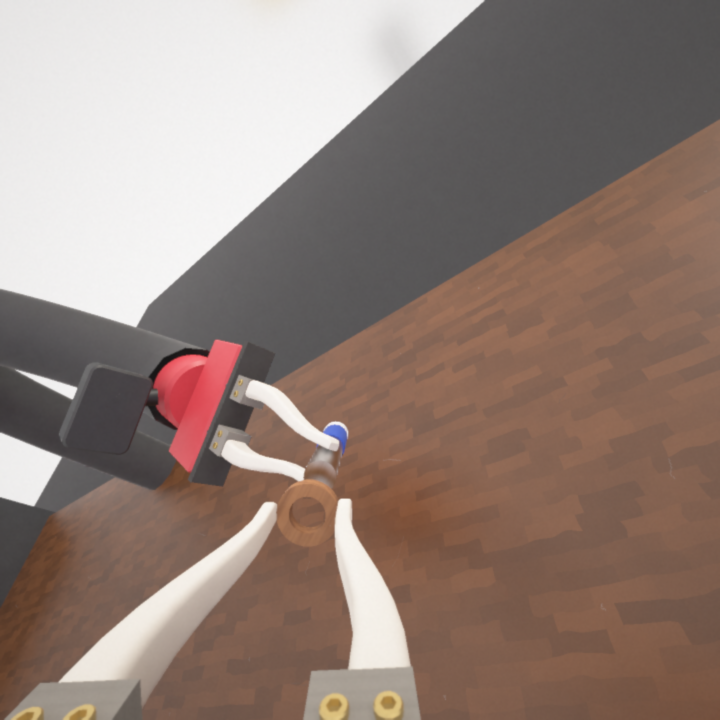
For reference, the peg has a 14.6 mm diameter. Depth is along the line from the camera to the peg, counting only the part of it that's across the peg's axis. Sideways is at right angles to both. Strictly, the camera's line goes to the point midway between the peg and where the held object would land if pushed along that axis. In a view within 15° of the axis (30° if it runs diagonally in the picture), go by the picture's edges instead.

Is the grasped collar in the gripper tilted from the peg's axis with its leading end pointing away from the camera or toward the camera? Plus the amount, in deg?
toward, 1 deg

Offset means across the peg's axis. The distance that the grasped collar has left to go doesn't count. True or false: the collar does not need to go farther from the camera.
True

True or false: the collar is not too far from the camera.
False

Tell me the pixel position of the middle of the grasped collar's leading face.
[309, 509]

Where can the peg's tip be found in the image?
[319, 477]

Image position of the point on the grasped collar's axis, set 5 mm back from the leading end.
[307, 514]

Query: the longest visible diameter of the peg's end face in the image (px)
33 px

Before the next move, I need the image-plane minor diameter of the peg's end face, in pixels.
33 px

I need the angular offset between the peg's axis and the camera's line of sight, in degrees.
18 deg

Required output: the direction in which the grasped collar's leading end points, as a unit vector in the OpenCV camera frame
[0.05, -0.01, 1.00]

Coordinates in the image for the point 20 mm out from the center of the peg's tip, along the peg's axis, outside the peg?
[313, 492]

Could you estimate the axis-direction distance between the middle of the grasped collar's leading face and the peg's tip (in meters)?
0.0080 m

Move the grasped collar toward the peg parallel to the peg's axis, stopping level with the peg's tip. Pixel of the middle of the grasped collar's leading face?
[312, 502]

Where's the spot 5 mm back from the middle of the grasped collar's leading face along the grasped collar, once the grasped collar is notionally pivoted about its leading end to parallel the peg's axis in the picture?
[308, 514]
